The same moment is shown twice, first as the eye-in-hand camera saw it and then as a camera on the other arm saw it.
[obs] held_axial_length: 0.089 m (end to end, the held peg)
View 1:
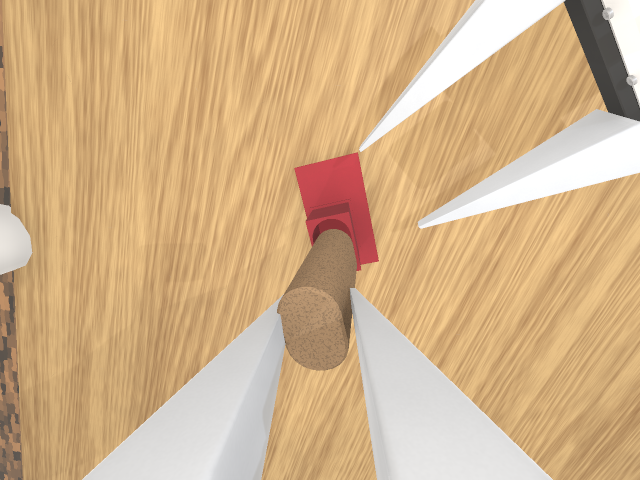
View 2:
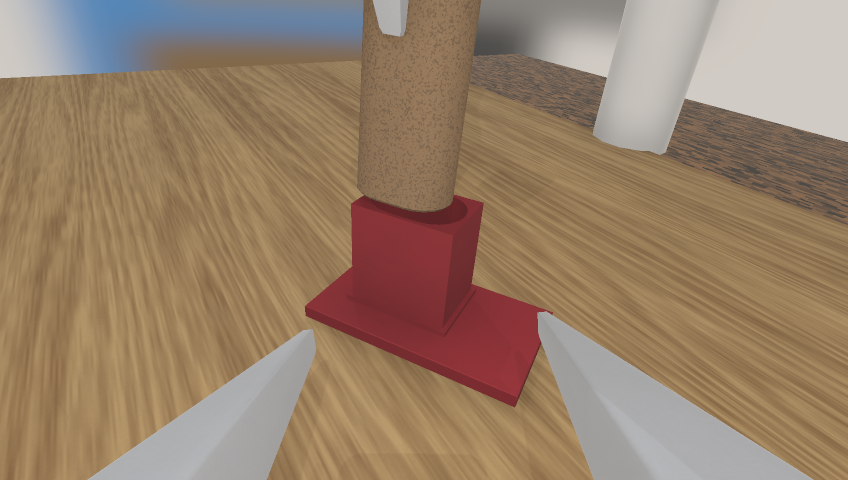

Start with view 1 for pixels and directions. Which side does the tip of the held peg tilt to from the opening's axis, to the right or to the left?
right

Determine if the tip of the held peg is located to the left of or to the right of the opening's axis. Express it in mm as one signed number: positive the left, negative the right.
-2.5

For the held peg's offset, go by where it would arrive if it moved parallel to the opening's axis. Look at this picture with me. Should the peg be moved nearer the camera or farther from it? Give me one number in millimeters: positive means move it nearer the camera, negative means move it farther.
+5.9 mm

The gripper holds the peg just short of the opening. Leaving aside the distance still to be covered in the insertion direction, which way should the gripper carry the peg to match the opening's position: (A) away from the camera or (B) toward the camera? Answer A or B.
B

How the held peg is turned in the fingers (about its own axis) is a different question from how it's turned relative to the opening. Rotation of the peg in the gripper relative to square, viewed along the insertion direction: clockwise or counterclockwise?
Counterclockwise

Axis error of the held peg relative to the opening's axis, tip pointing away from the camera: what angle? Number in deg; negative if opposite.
-1

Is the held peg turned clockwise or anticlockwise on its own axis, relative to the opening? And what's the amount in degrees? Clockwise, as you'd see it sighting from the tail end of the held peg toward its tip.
0°
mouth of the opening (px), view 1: [333, 246]
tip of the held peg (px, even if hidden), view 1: [336, 255]
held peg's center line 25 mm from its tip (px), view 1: [331, 269]
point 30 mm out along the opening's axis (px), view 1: [331, 261]
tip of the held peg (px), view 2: [404, 195]
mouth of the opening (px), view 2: [418, 203]
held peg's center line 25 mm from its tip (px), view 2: [409, 132]
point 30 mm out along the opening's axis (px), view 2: [423, 128]
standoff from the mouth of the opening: 1.9 mm
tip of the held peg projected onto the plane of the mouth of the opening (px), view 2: [404, 199]
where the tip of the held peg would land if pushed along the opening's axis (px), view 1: [336, 254]
